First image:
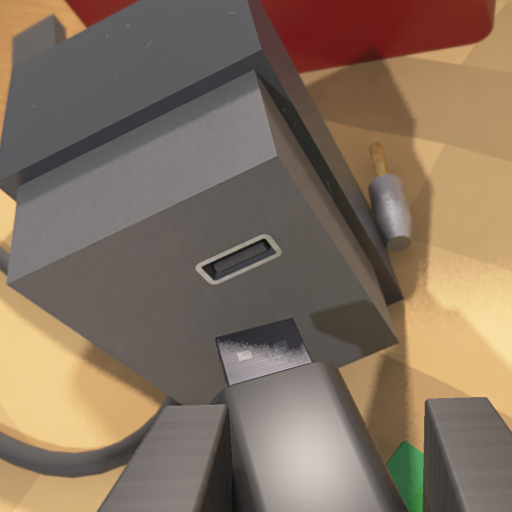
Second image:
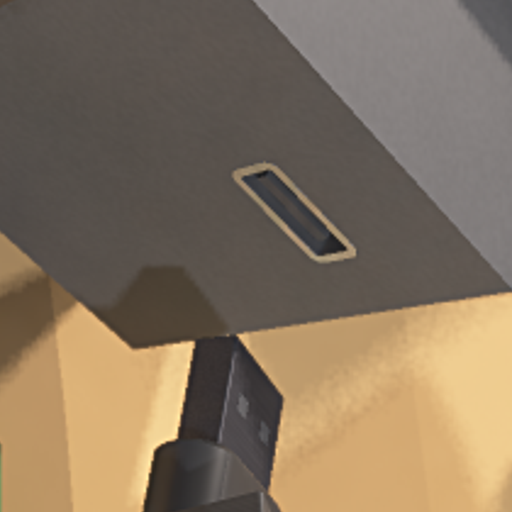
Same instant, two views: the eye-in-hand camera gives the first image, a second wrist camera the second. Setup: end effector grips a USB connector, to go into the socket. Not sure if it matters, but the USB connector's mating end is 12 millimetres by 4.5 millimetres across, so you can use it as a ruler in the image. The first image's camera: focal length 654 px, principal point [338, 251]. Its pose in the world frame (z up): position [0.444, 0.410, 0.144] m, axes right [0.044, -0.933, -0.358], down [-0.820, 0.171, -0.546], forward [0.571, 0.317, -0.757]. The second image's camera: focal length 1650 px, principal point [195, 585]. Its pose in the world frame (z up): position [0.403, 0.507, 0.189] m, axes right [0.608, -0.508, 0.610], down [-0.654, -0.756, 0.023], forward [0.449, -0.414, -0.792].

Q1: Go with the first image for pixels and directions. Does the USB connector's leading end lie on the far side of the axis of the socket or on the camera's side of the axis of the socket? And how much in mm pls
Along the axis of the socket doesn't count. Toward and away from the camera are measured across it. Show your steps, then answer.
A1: The first image: tip at [256, 337], socket at [239, 259]
The second image: tip at [240, 368], socket at [295, 213]
Let g be the gap along the axis, d the offset away from the first image's camera, and s the offset to the right in the first image
s ≈ 0.4 mm
In the first image it looks 12.0 mm out along the axis: 0.75 g + 0.66 d = 12.0
In the second image it looks 2.3 mm across the axis (right is positive): -0.79 d + 0.62 s = 2.3
Solving: g = 18.3 mm, d = -2.6 mm
So: Camera's side, 2.6 mm

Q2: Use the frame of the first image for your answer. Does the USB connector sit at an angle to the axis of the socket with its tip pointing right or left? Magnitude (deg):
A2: Left, 6°

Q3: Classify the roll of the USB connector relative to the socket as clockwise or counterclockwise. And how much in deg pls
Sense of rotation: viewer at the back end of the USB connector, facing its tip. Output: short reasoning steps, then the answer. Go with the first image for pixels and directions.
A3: Across its tip, its midline runs from [216, 348] to [294, 327]
Matched to the socket, that would run from [222, 358] to [289, 316]
So it's rolled about 23° clockwise
So: Clockwise, 23°

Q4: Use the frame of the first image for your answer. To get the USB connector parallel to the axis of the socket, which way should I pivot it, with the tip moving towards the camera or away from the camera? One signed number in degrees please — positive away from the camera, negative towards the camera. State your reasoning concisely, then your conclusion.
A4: If it were straight, the USB connector would be seen about 56° from end-on
It's seen about 41° from end-on
Its back end leans 56 - 41 = 15° towards the camera, so its tip points away from the camera
So: -15

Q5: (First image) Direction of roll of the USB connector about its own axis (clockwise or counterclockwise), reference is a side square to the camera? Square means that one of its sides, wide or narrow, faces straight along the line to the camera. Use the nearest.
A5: Clockwise

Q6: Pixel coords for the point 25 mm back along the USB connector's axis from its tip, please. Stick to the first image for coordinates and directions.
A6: [302, 466]

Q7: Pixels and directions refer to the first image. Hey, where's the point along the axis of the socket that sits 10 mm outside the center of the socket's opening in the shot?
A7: [247, 305]

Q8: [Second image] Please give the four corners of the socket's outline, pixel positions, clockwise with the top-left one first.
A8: [239, 176], [271, 168], [349, 250], [317, 256]

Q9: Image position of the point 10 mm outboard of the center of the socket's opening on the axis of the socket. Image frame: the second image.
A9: [252, 293]

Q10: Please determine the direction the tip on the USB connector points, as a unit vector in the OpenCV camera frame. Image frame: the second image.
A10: [0.16, -0.92, 0.36]

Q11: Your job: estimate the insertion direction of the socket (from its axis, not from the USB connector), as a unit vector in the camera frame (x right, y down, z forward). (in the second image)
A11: [0.43, -0.85, 0.31]

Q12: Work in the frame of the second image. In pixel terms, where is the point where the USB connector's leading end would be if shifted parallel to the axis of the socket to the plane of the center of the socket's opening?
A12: [319, 219]

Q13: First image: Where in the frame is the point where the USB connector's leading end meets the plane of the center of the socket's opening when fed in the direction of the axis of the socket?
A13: [239, 249]
